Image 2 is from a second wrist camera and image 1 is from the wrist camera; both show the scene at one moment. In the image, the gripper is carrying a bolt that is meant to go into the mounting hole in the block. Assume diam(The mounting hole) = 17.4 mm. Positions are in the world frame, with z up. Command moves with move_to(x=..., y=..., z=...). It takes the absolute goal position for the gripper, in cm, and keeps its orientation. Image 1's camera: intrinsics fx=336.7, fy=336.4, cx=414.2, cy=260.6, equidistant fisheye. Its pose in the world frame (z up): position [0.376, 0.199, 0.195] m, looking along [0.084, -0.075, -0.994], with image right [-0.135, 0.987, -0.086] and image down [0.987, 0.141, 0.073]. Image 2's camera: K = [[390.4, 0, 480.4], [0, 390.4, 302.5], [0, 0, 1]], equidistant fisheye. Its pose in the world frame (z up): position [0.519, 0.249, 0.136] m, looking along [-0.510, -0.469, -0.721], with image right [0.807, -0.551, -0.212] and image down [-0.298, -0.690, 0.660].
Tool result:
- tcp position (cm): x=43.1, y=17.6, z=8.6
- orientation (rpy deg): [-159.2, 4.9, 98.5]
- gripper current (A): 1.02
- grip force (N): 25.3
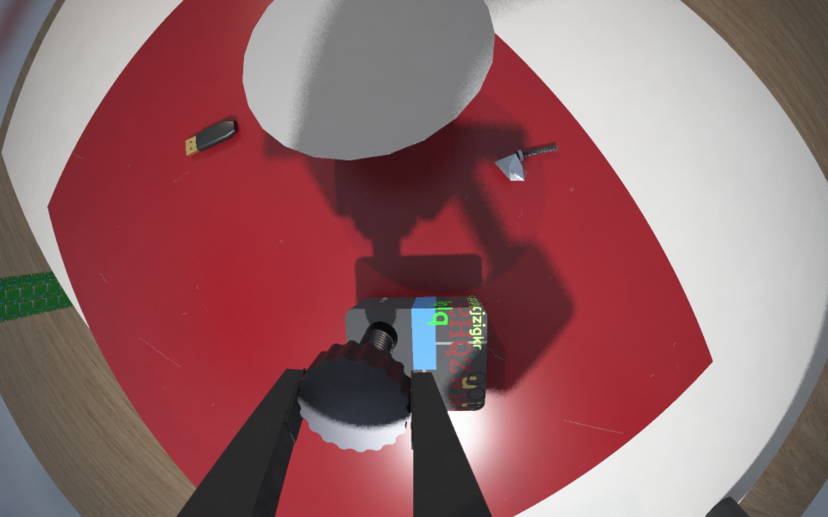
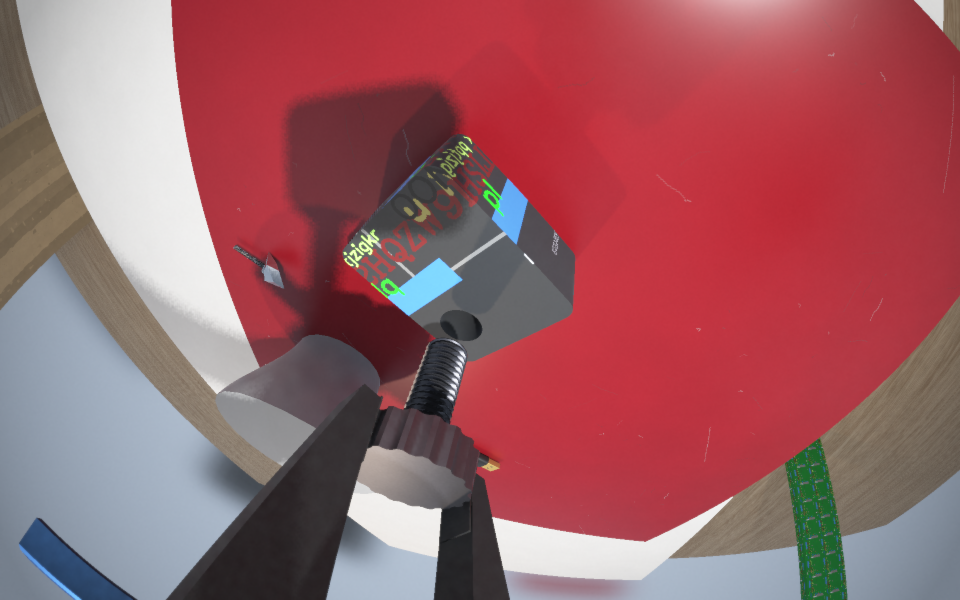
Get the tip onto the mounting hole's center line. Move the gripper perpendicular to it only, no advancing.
move_to(x=43.2, y=17.5, z=8.6)

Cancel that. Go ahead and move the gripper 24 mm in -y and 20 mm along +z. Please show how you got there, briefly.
Now at x=43.1, y=17.6, z=8.6
Move by x=0.0, y=-2.4, z=2.0
x: 43.1 + 0.0 = 43.1
y: 17.6 - 2.4 = 15.2
z: 8.6 + 2.0 = 10.6
Answer: move_to(x=43.1, y=15.2, z=10.6)

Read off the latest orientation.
[-159.2, 4.9, 98.5]
